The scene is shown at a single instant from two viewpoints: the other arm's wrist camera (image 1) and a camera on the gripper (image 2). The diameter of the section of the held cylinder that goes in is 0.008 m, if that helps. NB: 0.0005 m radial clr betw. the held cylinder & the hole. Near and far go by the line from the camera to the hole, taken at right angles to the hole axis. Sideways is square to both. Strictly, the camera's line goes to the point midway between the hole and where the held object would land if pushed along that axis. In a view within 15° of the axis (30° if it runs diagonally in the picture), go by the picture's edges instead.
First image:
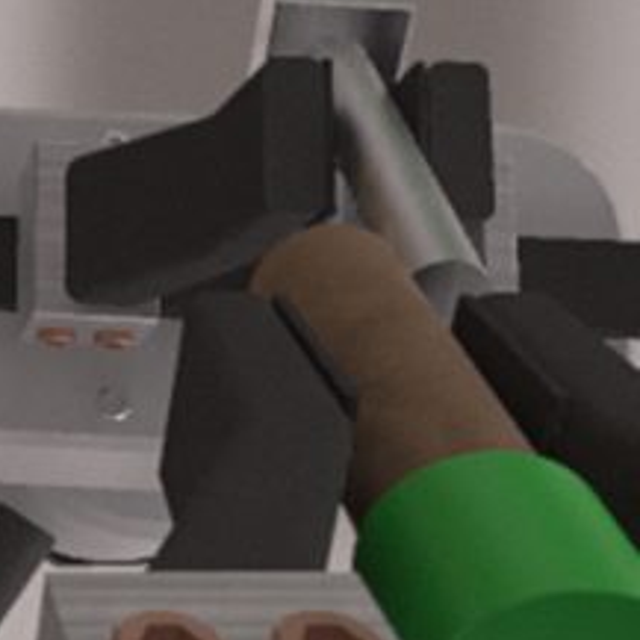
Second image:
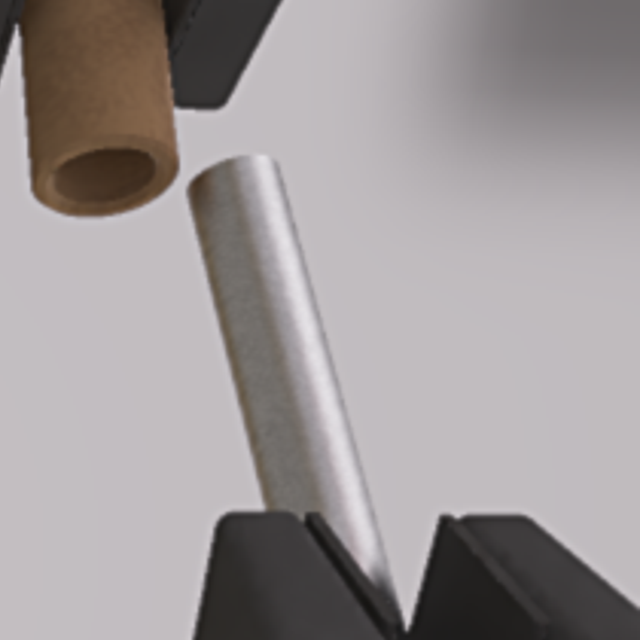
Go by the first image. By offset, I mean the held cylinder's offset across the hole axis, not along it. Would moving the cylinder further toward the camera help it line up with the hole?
Yes
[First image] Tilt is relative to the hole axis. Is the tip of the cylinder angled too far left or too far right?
Too far left
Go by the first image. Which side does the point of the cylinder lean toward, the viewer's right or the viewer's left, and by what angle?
The viewer's left, 4.9°
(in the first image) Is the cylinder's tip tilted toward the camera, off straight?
Yes.
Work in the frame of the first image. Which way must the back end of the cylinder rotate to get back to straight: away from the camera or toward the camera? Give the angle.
Toward the camera, 4.2°
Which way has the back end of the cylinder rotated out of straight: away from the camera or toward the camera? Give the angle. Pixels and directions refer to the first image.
Away from the camera, 4.2°
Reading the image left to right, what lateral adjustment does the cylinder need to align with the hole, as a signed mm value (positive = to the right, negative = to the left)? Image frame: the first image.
-7.8 mm
